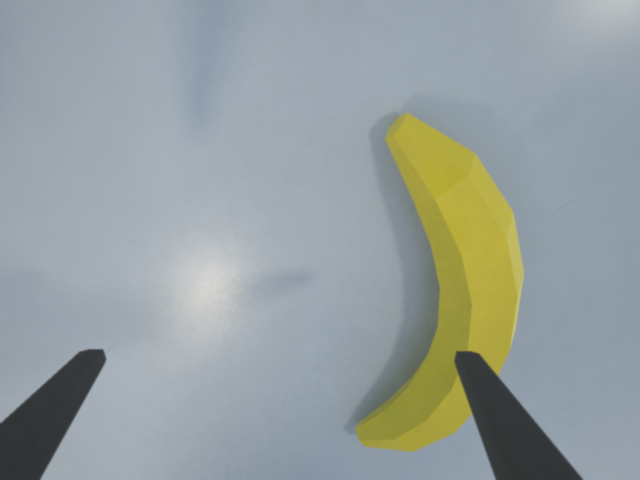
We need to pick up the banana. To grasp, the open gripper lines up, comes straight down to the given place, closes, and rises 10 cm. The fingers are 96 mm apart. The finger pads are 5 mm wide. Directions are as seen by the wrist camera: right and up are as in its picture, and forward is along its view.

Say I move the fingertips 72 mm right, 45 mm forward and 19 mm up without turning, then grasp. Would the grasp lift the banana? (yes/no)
yes

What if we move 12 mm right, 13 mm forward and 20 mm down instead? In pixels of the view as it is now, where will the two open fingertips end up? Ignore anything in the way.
(165, 408) and (479, 409)

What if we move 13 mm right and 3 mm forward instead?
(155, 352) and (497, 353)
